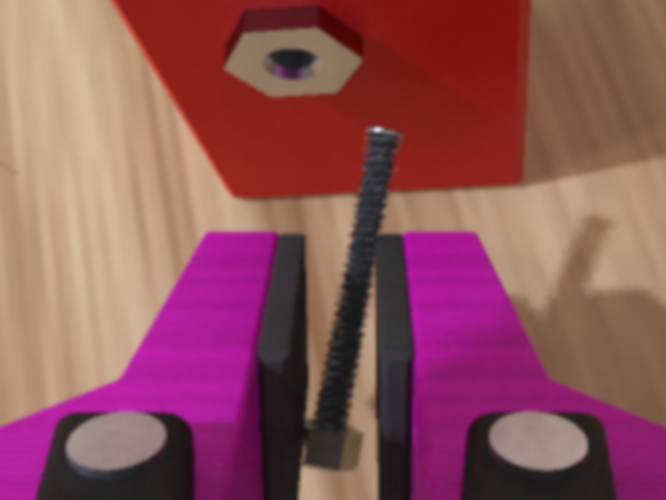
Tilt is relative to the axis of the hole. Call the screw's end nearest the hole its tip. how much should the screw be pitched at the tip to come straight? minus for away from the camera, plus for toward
-22°

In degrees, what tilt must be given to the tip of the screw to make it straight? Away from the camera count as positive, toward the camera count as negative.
+22°

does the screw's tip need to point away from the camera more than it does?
yes

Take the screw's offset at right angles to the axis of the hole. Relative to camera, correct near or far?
Near

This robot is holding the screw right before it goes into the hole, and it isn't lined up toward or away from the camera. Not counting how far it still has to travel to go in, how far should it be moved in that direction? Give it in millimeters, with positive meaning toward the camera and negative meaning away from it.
+2 mm

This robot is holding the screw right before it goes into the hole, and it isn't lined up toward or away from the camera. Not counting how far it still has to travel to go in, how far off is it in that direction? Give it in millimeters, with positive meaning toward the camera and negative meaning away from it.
-2 mm

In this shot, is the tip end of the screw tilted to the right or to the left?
It's tilted to the right.

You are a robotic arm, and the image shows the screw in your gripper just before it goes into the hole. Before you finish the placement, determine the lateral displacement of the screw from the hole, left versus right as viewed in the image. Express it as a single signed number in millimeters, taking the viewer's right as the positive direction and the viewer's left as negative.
+7 mm
